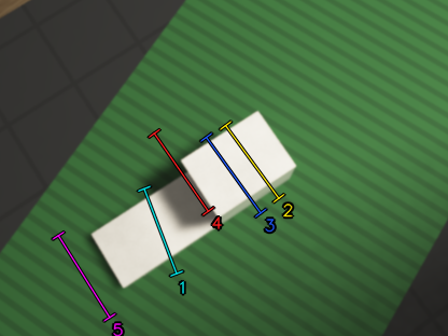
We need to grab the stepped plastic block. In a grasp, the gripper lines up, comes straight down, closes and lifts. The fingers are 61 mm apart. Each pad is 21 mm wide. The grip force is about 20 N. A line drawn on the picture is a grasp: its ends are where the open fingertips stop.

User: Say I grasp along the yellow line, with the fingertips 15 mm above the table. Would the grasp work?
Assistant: Yes.
